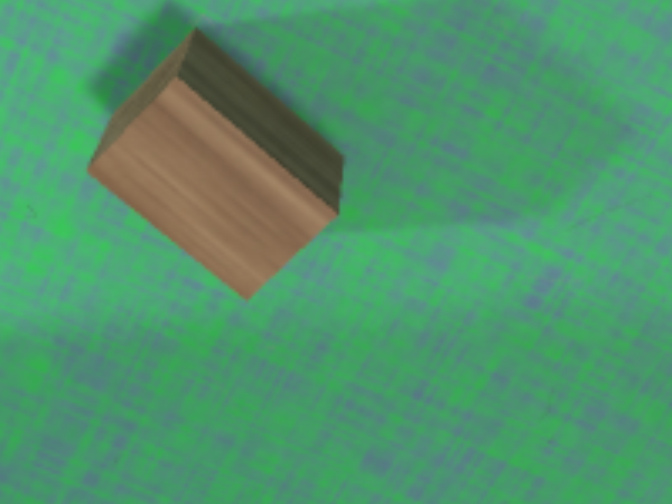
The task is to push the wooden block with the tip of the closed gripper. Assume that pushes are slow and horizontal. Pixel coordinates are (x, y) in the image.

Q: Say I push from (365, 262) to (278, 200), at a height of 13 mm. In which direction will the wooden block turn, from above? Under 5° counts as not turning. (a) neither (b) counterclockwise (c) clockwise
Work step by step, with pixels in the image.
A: In the image, it goes mostly left.
The center of mass is at (221, 163). Projected to the push's height, it's at (222, 159).
The push's line passes through the center of mass.
Pushing left, through the center of mass, slides it with almost no turn.
Answer: a
